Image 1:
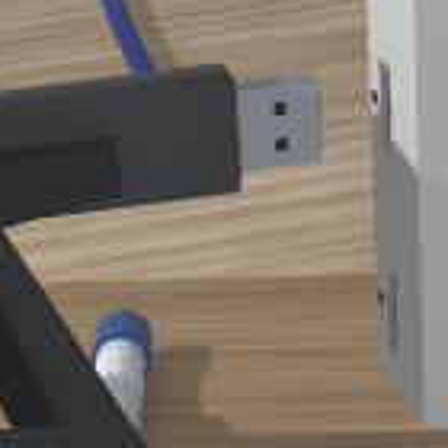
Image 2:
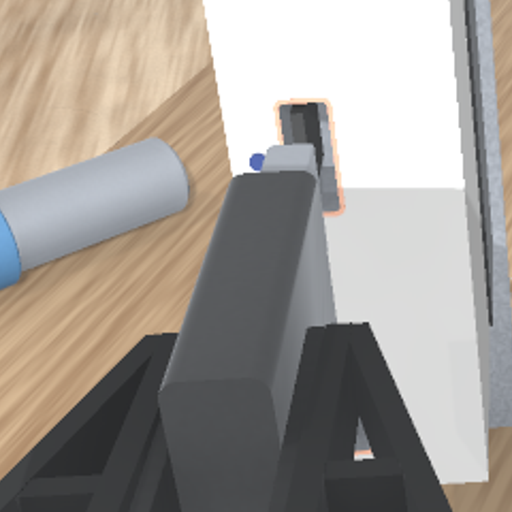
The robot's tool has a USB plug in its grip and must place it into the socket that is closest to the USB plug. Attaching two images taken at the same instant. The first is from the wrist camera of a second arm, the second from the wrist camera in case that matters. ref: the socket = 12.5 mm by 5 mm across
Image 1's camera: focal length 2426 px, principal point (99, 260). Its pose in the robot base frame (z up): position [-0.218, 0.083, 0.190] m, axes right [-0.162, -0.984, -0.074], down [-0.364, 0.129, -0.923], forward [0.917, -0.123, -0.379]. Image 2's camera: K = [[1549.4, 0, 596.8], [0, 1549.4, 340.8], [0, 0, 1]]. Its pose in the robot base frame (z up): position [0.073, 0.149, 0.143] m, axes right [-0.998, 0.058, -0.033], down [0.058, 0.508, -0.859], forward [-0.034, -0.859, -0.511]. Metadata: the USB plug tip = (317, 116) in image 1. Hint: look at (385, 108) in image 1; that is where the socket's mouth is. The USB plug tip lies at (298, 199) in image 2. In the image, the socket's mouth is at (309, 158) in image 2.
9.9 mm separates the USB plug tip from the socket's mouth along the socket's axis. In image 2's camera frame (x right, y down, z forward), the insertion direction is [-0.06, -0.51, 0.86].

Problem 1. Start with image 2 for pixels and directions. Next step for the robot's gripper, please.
It's lined up and straight, so push it straight in.

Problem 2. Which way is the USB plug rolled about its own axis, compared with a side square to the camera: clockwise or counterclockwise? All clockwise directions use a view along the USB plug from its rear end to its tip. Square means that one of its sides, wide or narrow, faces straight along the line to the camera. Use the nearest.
counterclockwise
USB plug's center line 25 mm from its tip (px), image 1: (141, 139)
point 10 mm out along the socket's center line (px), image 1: (316, 116)
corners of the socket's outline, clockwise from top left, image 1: (379, 60), (389, 71), (391, 155), (382, 144)
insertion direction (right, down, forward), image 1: [0.98, -0.13, 0.12]
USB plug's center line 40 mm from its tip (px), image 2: (244, 423)
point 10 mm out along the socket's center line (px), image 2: (299, 199)
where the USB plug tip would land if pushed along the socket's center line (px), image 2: (308, 158)
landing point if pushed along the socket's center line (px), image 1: (385, 108)
